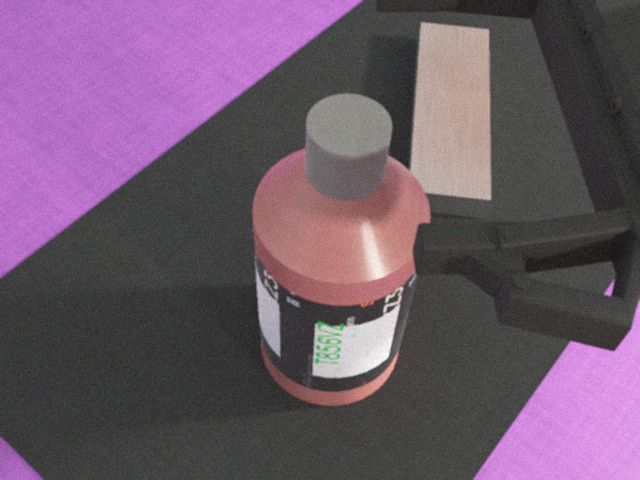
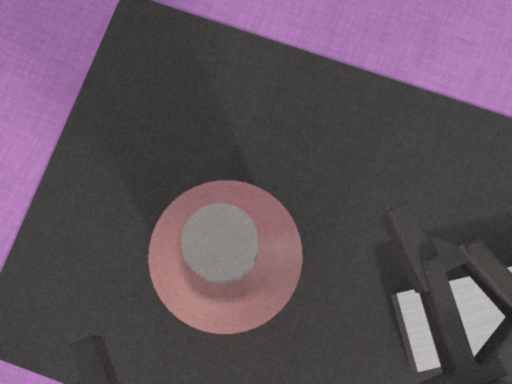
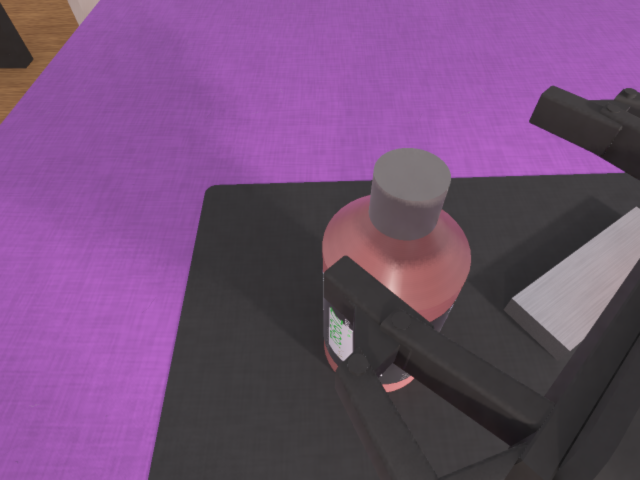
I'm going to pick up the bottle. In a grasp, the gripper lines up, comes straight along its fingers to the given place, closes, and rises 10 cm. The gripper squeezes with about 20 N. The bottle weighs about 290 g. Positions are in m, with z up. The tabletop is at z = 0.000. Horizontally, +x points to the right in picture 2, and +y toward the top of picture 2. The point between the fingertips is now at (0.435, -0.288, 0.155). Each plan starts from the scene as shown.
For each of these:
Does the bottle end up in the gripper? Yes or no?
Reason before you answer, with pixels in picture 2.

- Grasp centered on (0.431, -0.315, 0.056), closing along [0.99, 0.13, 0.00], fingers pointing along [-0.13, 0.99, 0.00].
Open fingertips: (128, 360) and (345, 332)
Their height above the table: 0.056 m
Way in: clear.
Between the pads: nothing. They close 0.006 m short of it.
Answer: No

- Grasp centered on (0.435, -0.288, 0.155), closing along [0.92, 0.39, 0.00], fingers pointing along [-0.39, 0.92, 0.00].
Open fingertips: (97, 334) and (382, 214)
Their height above the table: 0.155 m
Way in: clear.
Between the pads: nothing. They close 0.026 m to the side of it.
Answer: No
